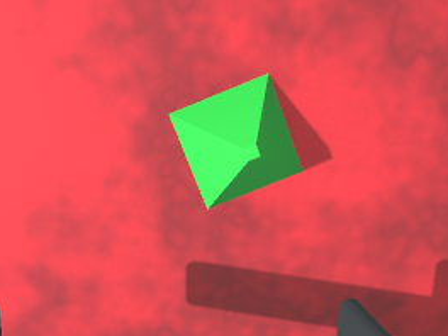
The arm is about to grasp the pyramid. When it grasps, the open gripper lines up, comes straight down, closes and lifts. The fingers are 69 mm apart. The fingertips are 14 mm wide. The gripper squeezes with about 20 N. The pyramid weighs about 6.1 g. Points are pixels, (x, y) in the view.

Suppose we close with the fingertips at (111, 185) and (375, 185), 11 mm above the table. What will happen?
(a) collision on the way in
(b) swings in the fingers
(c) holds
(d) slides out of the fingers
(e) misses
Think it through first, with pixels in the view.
Way in: clear.
The fingers overlap it by 9 mm from their tips.
They meet a corner or a slope.
That's too steep for friction to hold.
Answer: d
